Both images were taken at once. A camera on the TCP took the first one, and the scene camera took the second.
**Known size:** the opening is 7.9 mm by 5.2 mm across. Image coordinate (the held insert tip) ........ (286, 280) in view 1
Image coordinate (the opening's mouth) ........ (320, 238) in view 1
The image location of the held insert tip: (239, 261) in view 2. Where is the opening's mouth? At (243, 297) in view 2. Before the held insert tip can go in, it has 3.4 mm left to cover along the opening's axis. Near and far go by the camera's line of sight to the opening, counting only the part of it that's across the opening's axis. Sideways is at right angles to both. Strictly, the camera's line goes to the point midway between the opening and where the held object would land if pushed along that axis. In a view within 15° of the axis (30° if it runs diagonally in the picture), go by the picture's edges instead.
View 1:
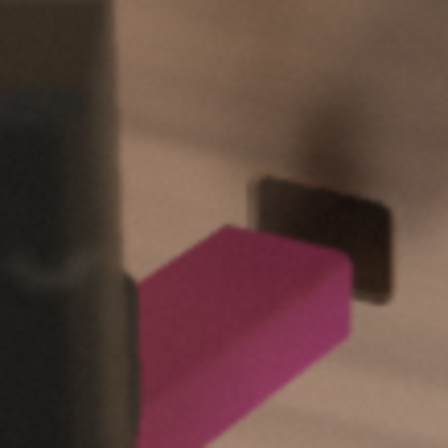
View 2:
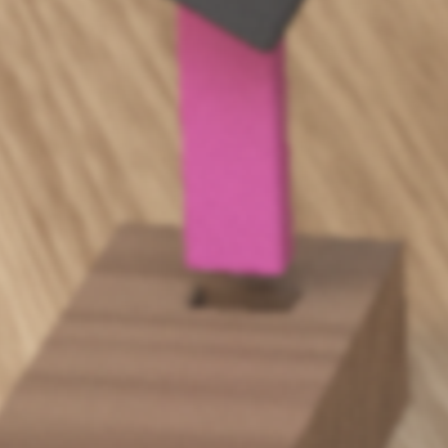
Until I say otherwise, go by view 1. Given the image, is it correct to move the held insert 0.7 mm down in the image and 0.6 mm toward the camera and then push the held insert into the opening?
No. That move goes the wrong way. Shift the held insert 0.7 mm up in the image and 0.6 mm toward the camera. Then slide it straight in.
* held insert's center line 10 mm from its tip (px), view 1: (175, 359)
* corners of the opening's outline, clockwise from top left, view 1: (252, 175), (389, 208), (388, 302), (253, 267)
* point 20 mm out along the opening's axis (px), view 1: (93, 400)
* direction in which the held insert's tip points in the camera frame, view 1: [0.50, -0.33, 0.80]
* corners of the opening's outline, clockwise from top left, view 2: (199, 282), (301, 289), (288, 313), (185, 306)
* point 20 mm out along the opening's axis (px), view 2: (233, 52)
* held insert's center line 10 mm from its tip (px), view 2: (235, 138)
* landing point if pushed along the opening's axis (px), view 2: (241, 302)
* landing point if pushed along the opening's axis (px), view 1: (321, 255)
